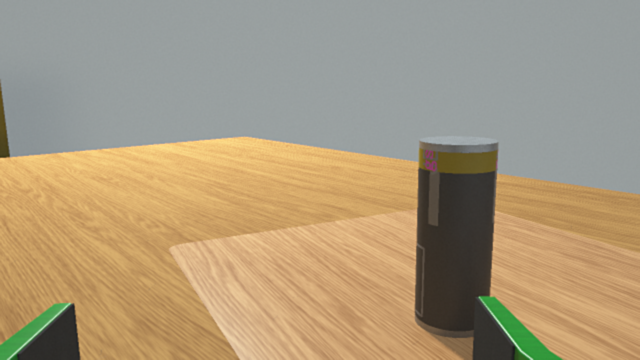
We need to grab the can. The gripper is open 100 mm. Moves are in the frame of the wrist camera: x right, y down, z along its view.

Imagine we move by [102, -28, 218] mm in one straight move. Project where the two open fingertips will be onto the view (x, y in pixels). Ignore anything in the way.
[380, 197] and [527, 195]

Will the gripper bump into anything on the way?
No

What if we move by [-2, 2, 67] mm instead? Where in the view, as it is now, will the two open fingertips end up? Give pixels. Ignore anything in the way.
[156, 290] and [416, 286]

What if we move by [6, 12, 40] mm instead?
[154, 336] and [455, 331]

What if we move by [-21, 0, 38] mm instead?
[70, 302] and [376, 297]
